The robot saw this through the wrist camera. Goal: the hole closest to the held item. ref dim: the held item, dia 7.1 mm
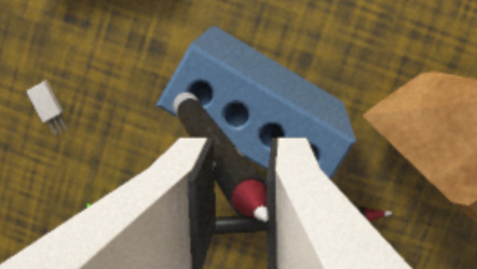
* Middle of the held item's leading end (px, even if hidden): [185, 104]
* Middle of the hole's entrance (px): [200, 94]
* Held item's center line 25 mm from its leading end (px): [198, 123]
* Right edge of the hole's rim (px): [213, 94]
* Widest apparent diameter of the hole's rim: 26 px
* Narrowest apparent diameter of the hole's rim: 25 px
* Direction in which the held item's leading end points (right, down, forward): [-0.28, -0.16, 0.95]

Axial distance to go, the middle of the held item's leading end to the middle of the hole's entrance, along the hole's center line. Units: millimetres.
Hard to tell when looking along the axis: roughly 12 to 34 mm. A side view would help.
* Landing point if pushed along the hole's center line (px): [193, 93]
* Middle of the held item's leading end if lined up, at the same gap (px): [192, 105]

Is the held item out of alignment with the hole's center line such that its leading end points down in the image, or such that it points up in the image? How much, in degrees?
Down, 1°

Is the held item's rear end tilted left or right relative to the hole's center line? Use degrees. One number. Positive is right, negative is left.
16

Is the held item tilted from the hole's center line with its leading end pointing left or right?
Left

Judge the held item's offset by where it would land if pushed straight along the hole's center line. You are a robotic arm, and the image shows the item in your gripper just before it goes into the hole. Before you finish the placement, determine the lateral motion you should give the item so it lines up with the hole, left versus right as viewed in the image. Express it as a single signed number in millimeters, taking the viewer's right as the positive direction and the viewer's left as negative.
+2.1 mm
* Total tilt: 16°
